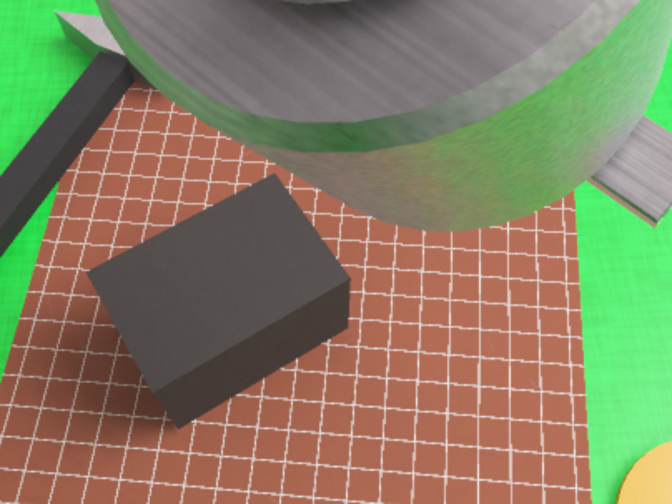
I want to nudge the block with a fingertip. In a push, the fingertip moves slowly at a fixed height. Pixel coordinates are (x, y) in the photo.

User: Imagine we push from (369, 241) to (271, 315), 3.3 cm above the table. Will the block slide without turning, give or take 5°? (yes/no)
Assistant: no
